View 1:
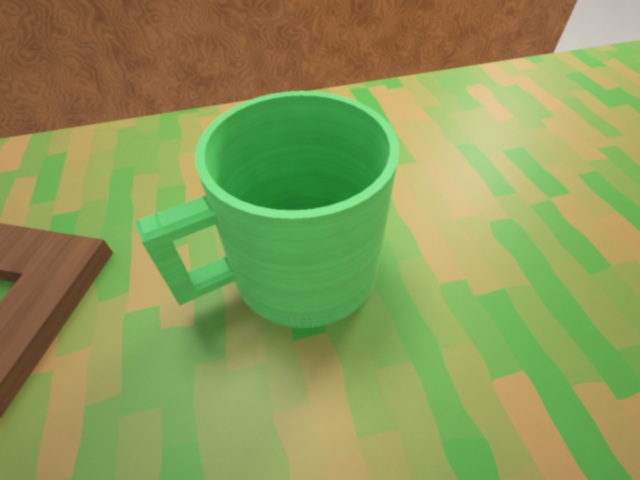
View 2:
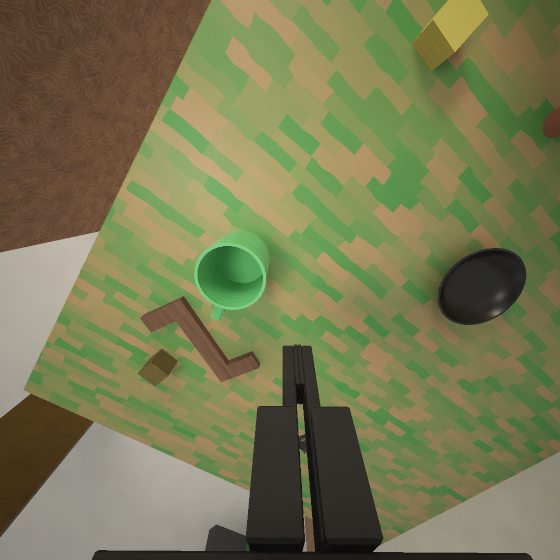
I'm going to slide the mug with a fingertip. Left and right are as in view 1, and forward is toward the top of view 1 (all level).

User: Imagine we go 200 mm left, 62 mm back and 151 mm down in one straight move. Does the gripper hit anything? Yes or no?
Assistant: No
